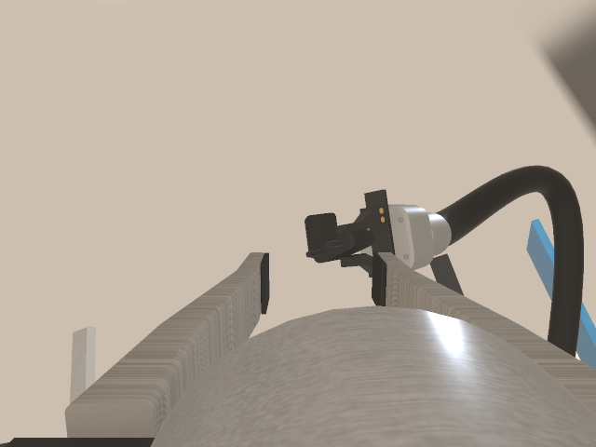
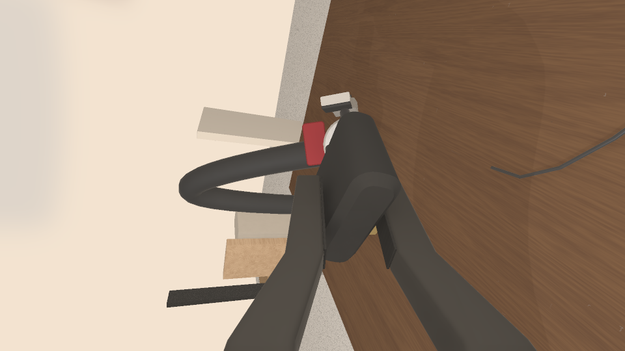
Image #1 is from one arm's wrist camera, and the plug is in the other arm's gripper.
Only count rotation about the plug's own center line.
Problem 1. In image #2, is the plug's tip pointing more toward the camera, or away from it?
away
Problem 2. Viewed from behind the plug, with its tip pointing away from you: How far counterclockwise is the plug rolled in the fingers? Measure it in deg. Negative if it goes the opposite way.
-16
